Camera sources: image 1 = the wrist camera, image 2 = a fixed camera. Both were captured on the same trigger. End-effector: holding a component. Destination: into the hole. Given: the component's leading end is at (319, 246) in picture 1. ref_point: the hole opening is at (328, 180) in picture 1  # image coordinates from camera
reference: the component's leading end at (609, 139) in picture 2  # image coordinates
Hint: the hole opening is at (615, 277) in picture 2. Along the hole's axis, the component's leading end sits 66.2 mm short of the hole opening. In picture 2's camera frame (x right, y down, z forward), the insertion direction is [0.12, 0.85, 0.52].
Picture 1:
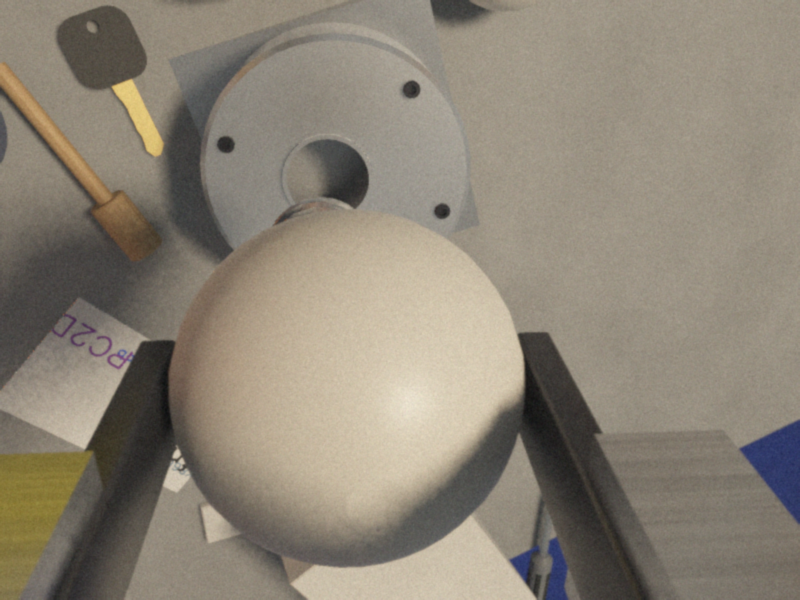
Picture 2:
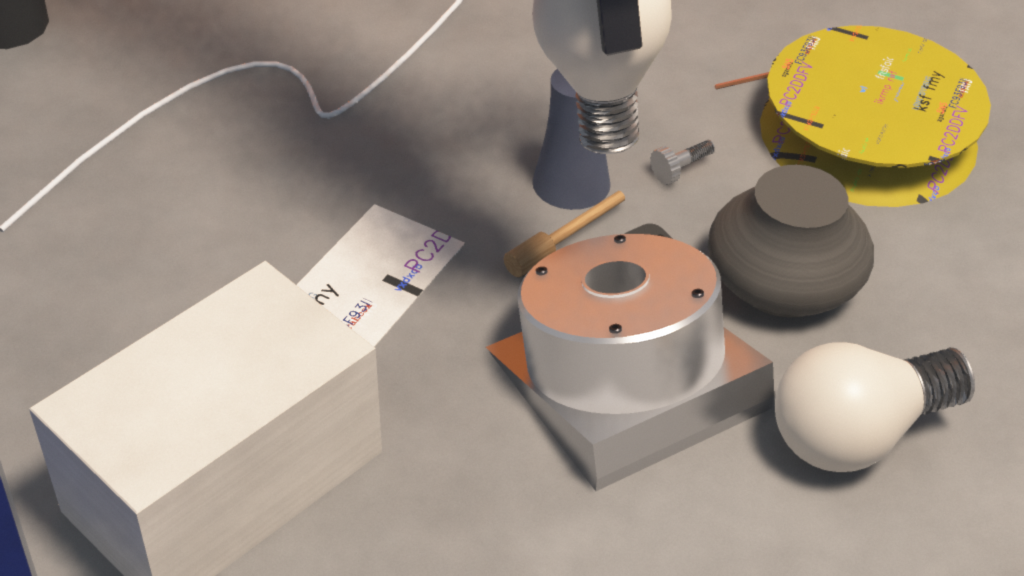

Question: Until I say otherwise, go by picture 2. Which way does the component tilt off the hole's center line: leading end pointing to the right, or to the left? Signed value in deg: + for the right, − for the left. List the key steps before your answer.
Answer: Leading end at (609, 139)
30 mm back along its center line: (605, 76)
If it were straight, that would be at (602, 74)
The difference has a component of 2.4 px to the right
At about 2.44 px/mm, that's 2.4 / 2.44 = 1.0 mm
Its back end leans asin(1.0 / 30) = 2° that way, so its leading end points to the left
Answer: -2
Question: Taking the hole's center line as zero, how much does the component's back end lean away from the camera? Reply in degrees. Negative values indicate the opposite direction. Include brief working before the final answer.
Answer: If it were straight, the component would be seen about 64° from end-on
It's seen about 59° from end-on
Its back end leans 64 - 59 = 5° nearer to the camera, so its leading end points further from the camera
Answer: -5
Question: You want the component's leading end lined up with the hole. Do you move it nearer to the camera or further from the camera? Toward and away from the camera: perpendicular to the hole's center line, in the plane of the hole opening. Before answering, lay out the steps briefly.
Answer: Picture 2: leading end at (609, 139), hole at (615, 277)
Picture 1: leading end at (319, 246), hole at (328, 180)
Let g be the gap along the axis, d the offset away from picture 2's camera, and s the offset to the right in picture 2
s ≈ 3.4 mm
In picture 2 it looks 58.1 mm out along the axis: 0.85 g + 0.52 d = 58.1
In picture 1 it looks -2.3 mm across the axis (right is positive): -0.97 d + 0.23 s = -2.3
Solving: g = 66.4 mm, d = 3.2 mm
Answer: nearer
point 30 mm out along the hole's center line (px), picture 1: (328, 211)
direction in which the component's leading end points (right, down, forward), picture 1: [-0.19, -0.44, 0.88]
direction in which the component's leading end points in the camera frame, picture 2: [0.09, 0.80, 0.59]
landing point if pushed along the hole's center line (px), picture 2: (622, 272)
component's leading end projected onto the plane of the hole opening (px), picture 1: (321, 168)
